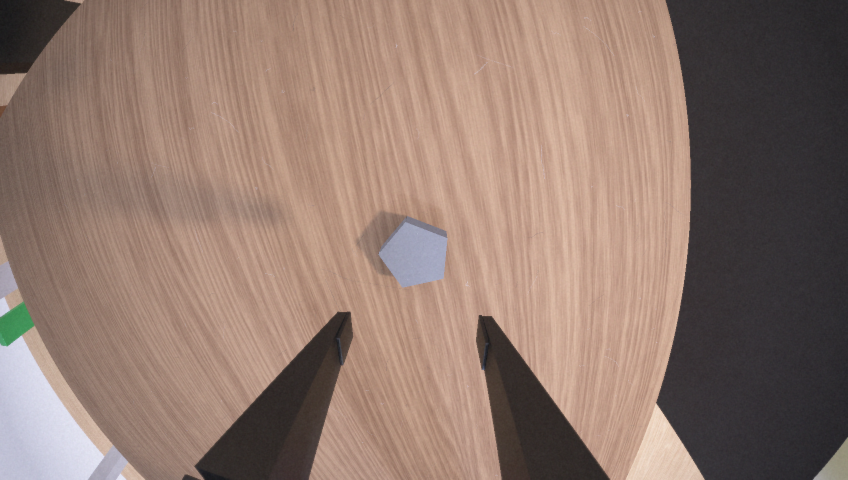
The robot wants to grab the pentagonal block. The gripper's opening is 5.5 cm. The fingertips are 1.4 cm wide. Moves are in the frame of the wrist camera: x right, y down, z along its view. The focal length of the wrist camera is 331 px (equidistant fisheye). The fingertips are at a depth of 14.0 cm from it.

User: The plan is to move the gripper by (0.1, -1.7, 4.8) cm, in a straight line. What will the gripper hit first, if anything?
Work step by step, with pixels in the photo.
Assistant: Path of the gripper's tip: (414, 327) to (418, 276)
Height above the table: 9.9 cm to 4.8 cm
Nothing is in the way.
Answer: Nothing
